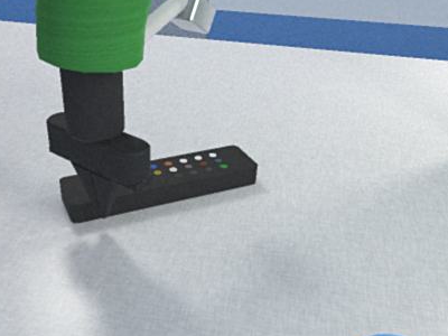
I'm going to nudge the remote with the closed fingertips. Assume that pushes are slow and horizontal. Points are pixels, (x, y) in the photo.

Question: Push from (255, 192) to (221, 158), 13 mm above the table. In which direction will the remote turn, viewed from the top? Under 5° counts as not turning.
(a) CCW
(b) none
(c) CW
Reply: a
